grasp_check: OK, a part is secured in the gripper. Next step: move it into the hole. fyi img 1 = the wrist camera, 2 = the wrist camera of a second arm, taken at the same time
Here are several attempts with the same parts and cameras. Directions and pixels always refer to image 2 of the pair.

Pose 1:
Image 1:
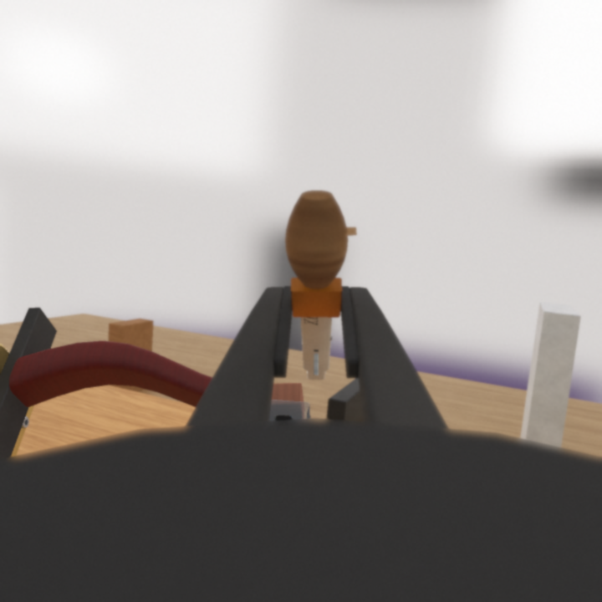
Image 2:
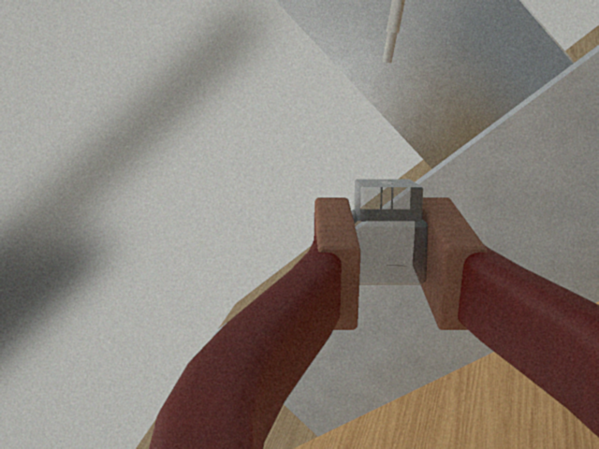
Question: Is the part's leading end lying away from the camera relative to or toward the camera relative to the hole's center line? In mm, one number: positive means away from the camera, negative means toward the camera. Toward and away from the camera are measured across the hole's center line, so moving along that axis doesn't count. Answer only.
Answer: 6.8

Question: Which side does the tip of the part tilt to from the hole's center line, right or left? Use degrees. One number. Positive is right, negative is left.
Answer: -10

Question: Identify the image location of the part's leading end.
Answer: [386, 62]

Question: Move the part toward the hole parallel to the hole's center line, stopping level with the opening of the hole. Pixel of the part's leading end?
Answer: [383, 179]

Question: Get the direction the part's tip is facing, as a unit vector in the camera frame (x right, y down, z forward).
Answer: [-0.15, 0.93, 0.33]

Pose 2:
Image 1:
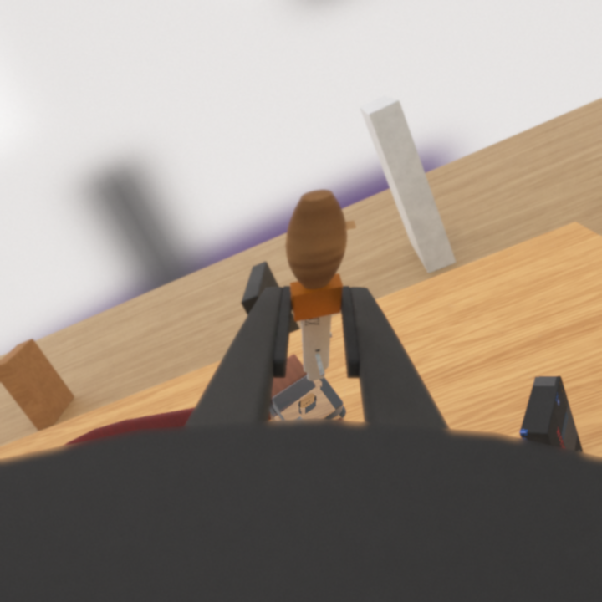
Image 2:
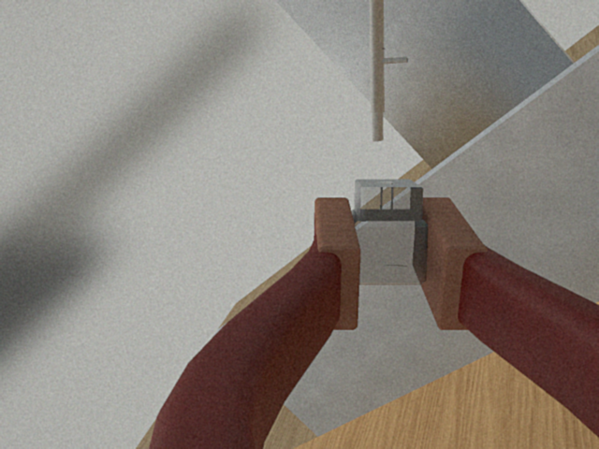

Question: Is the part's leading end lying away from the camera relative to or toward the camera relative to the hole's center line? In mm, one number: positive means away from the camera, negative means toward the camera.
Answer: 4.2

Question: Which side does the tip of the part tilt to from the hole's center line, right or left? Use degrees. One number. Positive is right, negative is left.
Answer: 2

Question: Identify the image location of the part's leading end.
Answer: [377, 141]

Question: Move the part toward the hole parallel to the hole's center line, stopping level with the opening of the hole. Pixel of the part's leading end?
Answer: [376, 180]

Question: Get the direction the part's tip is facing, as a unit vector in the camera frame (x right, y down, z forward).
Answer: [0.03, 0.98, 0.18]
